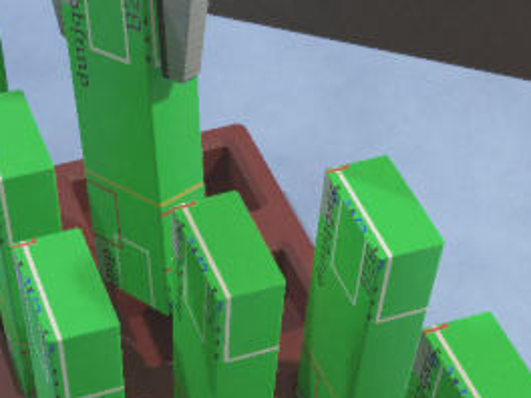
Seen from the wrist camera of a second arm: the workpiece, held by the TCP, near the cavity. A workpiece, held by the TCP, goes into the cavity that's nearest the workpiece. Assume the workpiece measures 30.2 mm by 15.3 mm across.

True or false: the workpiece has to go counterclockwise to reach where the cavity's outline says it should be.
False.

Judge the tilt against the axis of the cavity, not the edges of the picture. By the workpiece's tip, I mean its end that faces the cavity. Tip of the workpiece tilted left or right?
Right

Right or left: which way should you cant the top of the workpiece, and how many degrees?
Right, 3 degrees

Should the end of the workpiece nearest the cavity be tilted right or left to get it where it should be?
left

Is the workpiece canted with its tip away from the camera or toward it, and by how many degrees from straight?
Tip toward the camera, 11°

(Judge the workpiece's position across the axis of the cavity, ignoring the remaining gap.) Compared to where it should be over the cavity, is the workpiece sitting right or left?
left
